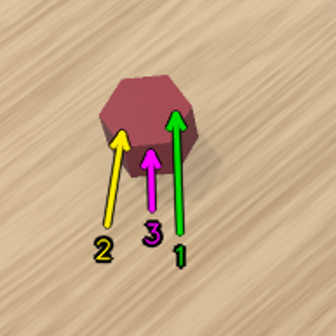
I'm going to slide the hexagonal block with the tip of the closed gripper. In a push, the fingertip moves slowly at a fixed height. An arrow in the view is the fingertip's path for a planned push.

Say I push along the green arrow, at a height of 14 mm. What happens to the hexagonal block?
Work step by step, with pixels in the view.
The push goes from (180, 232) to (175, 114).
In the view, it goes mostly up.
The center of mass is at (149, 126).
The push's line passes right of the center of mass.
Pushing up, right of the center of mass, turns it counterclockwise.
Answer: It slides, and turns counterclockwise by about 30° (seen from above).
